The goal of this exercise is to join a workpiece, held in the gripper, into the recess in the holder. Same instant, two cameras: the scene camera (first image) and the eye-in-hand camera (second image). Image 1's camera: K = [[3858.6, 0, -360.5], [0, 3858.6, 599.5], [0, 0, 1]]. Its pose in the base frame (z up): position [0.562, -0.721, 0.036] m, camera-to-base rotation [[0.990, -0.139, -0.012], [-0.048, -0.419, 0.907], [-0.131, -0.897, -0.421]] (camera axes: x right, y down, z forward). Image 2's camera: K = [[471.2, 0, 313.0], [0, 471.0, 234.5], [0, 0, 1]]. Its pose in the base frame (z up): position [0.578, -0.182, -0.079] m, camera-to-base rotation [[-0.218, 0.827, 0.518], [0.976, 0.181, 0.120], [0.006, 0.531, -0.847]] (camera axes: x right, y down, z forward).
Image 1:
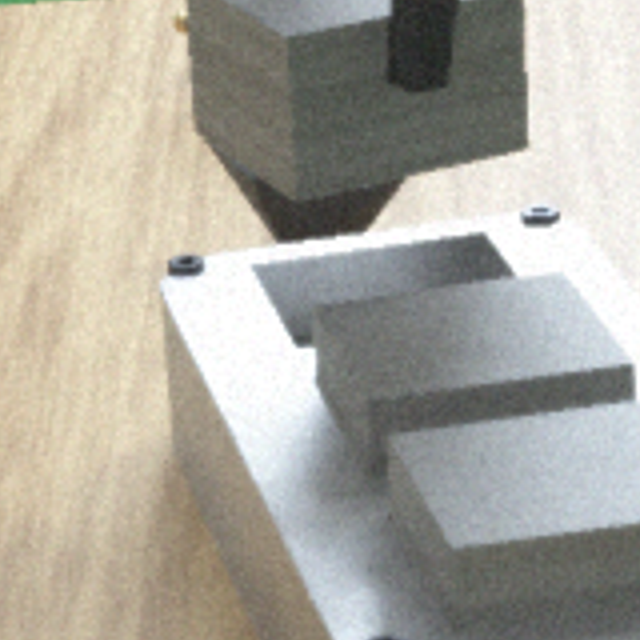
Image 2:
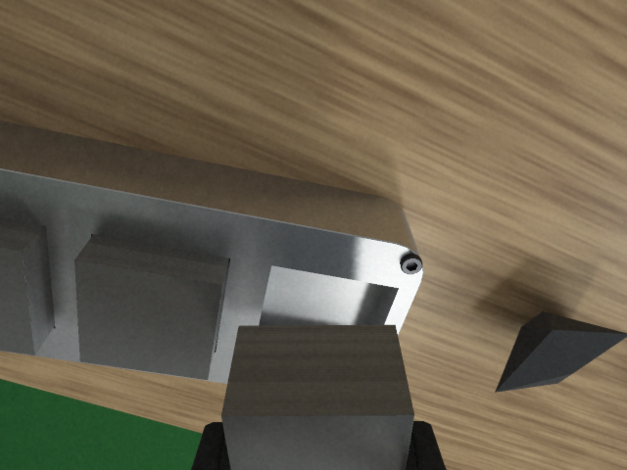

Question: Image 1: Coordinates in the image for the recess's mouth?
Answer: [393, 288]
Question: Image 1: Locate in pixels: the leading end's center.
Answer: [358, 140]
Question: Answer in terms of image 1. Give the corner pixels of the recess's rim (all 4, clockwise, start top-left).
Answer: [247, 263], [485, 230], [548, 314], [295, 350]
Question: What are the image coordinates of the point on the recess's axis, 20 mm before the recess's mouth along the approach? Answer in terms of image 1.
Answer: [386, 168]
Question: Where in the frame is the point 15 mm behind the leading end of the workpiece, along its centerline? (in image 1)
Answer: [353, 47]
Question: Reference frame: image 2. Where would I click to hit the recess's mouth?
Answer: [321, 324]
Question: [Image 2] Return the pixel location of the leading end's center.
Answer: [317, 378]
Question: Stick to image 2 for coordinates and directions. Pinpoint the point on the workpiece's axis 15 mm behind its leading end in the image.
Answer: [317, 428]
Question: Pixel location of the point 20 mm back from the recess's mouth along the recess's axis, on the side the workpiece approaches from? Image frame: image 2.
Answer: [323, 374]
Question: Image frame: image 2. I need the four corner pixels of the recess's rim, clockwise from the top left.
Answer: [271, 265], [399, 288], [363, 375], [251, 358]
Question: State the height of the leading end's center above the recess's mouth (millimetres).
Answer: 26.1
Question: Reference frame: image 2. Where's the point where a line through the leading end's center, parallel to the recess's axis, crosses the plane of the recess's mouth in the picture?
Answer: [316, 312]
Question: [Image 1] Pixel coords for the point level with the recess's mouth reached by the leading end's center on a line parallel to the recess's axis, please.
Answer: [366, 299]
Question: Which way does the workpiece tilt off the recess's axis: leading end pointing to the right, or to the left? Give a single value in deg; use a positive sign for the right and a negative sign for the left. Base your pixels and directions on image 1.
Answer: -0.3
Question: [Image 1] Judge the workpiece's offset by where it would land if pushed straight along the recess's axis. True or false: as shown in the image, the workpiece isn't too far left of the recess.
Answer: False
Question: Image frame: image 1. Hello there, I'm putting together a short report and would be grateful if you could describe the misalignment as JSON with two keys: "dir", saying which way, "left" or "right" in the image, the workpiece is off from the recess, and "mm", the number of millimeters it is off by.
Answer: {"dir": "left", "mm": 4.1}
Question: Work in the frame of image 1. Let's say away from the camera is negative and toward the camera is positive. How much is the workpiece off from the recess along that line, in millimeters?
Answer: +3.7 mm
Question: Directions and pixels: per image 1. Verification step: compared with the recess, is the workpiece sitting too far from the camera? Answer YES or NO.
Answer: NO
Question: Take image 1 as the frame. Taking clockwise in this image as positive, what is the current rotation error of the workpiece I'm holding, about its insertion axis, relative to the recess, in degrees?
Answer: -13.2°
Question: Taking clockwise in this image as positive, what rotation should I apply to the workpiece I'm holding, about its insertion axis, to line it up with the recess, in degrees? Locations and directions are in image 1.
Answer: +13.2°
